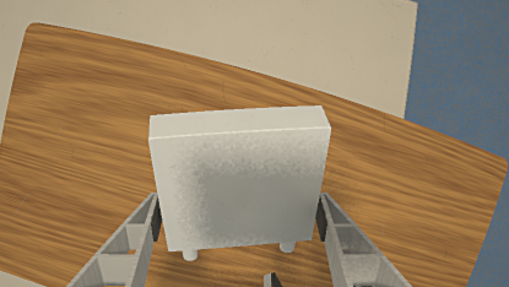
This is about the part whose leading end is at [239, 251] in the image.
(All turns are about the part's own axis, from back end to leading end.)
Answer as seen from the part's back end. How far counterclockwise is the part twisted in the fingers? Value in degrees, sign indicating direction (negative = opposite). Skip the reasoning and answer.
6
